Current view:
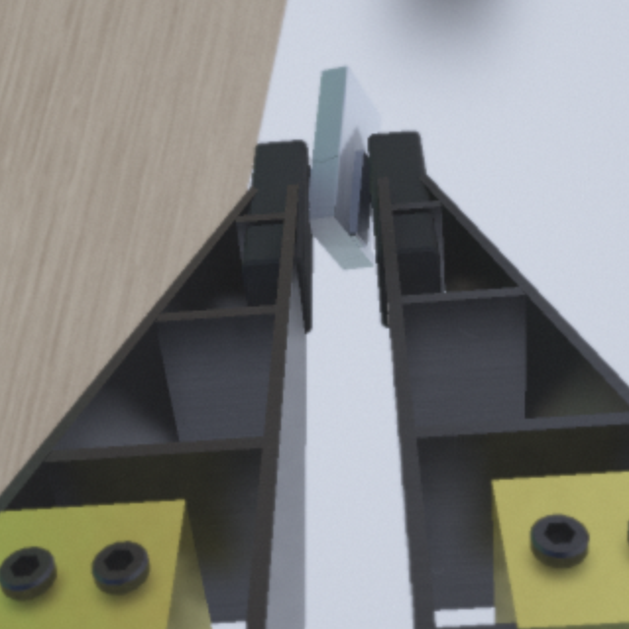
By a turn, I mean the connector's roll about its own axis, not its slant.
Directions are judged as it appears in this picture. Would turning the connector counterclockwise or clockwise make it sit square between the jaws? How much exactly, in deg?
19° clockwise
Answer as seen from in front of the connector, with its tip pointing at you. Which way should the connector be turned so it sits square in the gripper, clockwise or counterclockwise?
Counterclockwise
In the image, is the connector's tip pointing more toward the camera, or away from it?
Away
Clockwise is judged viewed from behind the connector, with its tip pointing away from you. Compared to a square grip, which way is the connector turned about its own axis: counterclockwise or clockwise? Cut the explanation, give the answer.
Counterclockwise
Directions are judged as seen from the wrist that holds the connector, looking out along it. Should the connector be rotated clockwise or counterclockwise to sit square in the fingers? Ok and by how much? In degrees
19° clockwise
